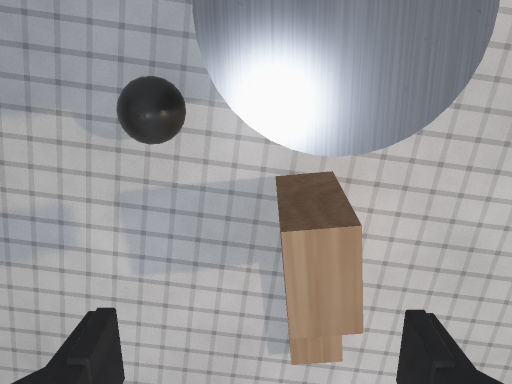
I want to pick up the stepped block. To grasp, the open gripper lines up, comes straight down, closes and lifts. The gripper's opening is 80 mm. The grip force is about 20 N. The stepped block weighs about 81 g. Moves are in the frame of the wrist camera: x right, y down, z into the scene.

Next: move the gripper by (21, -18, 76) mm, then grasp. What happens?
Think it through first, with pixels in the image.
Open fingertips: (217, 246) and (389, 247)
Their height above the table: 43 mm
Way in: clear.
The fingers overlap it by 29 mm from their tips.
Width at the pads: 32 mm
Once gripped, the pads press on it head-on.
Weight: about 81 g
Center of mass: (313, 259), 13 mm horizontally from the middle of where it's gripped
The pads can hold that.
Answer: It's held firmly, and lifts cleanly.

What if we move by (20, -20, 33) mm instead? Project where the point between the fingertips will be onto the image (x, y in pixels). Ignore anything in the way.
(313, 258)

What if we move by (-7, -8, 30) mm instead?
(240, 293)
